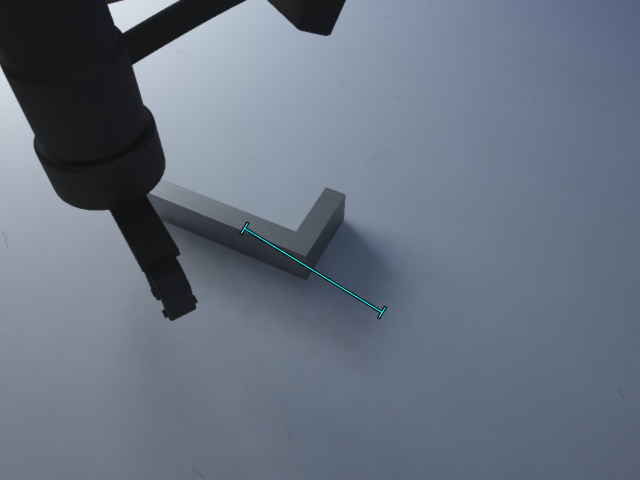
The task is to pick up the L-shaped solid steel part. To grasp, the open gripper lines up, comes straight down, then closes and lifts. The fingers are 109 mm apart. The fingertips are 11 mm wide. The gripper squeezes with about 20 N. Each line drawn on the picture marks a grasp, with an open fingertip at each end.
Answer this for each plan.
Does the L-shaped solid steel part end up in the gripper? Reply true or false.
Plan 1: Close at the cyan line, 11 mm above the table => false
